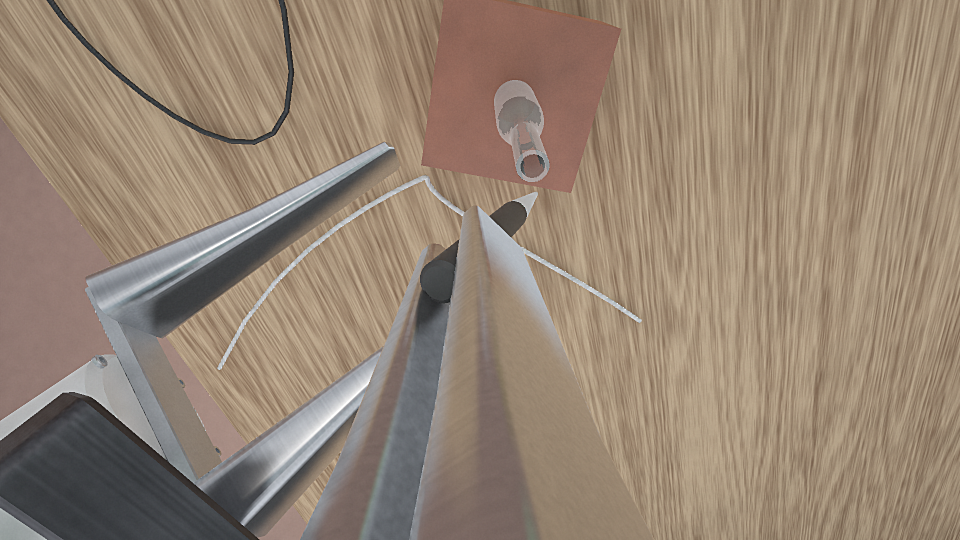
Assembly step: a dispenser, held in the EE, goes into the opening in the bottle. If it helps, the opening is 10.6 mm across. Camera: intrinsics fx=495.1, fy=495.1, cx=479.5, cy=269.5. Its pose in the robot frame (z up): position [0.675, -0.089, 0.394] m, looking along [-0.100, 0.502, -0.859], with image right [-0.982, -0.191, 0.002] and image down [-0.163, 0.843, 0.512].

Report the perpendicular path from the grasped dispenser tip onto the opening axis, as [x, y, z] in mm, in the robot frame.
[2.0, -7.5, 0.0]
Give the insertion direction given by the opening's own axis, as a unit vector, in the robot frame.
[0.00, 0.00, -1.00]
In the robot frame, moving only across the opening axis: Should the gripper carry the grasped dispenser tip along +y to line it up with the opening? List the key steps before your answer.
Move right ≈ 1.8 mm, along [-0.88, -0.48, 0.00]
Move to the far side ≈ -7.6 mm, along [-0.48, 0.88, 0.00]
y: 1.8 × -0.48 + -7.6 × 0.88 = -7.6 mm
So: No
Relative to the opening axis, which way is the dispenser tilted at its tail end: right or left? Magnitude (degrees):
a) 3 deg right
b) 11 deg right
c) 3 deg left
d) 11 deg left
d
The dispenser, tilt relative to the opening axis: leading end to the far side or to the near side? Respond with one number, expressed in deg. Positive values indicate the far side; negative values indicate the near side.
17
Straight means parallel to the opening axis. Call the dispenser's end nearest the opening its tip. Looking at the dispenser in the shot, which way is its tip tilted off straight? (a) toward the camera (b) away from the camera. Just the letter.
b
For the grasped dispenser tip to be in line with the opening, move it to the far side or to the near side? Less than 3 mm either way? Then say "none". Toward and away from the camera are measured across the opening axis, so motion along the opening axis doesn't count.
Near side
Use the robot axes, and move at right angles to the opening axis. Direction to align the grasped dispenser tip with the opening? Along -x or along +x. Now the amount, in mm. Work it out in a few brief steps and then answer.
Move right ≈ 1.8 mm, along [-0.88, -0.48, 0.00]
Move to the far side ≈ -7.6 mm, along [-0.48, 0.88, 0.00]
x: 1.8 × -0.88 + -7.6 × -0.48 = 2.1 mm
So: +x, 2.1 mm
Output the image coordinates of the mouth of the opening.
[532, 166]
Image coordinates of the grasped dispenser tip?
[535, 193]
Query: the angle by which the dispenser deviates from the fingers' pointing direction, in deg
20 deg
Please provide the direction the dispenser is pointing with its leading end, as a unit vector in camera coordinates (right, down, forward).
[0.27, -0.29, 0.92]
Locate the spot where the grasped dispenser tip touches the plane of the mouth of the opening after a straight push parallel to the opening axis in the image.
[533, 183]
